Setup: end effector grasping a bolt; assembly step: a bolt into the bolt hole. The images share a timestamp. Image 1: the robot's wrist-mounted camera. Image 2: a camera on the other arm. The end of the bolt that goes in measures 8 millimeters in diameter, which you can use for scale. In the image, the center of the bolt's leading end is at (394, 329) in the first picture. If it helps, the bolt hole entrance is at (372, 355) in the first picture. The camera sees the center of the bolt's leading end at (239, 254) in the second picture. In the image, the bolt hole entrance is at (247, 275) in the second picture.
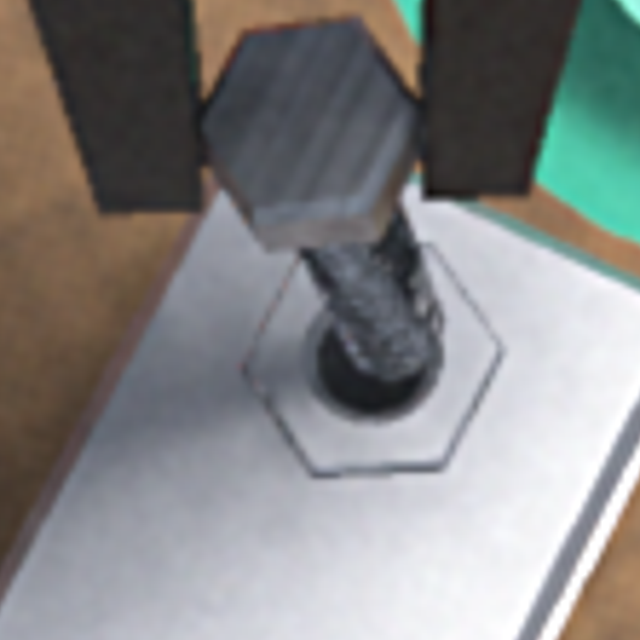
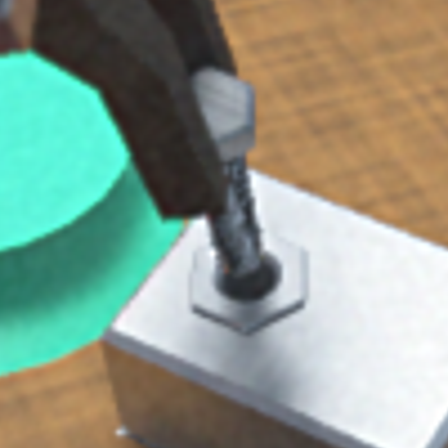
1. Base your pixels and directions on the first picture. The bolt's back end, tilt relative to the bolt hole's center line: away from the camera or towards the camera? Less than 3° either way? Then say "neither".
neither
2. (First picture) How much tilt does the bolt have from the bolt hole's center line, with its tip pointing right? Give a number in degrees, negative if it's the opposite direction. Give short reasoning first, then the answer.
Tip at (394, 329)
30 mm back along its center line: (333, 187)
If it were straight, that would be at (404, 182)
The difference has a component of 70.3 px left
At about 15.5 px/mm, that's 70.3 / 15.5 = 4.5 mm
Its back end leans asin(4.5 / 30) = 9° that way, so its tip points right
Final answer: +9
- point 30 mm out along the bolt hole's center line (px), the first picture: (378, 216)
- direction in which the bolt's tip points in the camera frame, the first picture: [0.20, 0.10, 0.97]
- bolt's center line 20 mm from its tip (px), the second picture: (225, 188)
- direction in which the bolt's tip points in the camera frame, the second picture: [0.02, 0.50, 0.87]
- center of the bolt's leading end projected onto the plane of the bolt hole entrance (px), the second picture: (241, 267)
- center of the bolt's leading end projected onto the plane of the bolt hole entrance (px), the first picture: (393, 342)
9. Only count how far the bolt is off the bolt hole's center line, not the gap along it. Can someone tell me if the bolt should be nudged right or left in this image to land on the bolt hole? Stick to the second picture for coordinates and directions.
It should be nudged right.
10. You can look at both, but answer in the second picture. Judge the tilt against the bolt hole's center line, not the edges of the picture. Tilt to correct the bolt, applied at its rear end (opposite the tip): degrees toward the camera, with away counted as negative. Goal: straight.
-9°
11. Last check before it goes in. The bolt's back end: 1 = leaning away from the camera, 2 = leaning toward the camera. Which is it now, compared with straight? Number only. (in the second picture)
2
